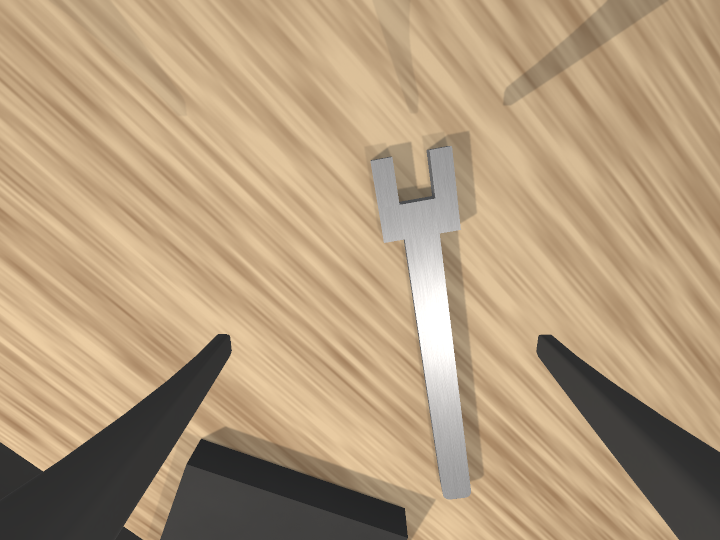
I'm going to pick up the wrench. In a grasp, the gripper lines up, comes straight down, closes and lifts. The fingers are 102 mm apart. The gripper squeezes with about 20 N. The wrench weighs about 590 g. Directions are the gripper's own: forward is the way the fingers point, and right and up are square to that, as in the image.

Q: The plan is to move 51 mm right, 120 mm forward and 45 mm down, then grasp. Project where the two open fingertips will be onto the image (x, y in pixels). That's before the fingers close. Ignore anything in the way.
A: (375, 318) and (531, 318)

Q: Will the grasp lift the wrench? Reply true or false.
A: true
